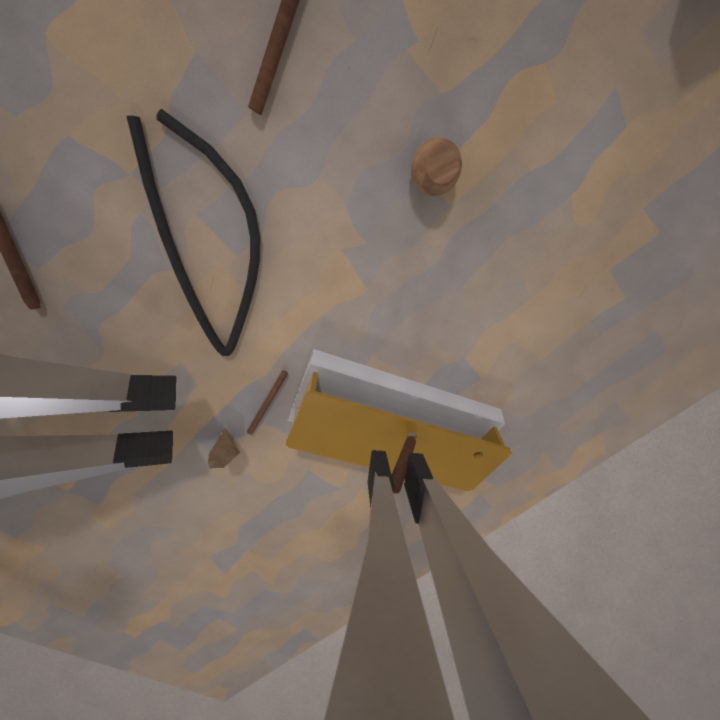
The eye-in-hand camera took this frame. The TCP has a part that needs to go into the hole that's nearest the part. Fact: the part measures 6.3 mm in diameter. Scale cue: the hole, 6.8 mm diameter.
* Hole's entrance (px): (411, 436)
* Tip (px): (411, 439)
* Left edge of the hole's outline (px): (406, 437)
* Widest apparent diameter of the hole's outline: 11 px
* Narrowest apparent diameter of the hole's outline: 7 px
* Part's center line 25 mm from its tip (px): (405, 457)
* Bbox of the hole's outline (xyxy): [406, 433, 416, 440]
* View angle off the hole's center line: 51 degrees
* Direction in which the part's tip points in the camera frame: [0.30, -0.18, 0.94]
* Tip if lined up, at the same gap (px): (412, 439)
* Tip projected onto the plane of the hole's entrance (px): (411, 436)

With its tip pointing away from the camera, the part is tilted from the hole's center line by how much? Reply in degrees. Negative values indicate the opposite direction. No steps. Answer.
+29

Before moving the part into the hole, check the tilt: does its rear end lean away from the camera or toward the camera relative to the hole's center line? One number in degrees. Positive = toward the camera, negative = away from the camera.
+29

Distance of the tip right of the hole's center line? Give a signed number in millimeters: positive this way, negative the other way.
0.0

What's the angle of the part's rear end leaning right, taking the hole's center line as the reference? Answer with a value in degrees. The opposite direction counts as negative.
-12

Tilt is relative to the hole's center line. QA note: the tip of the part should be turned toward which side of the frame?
Left
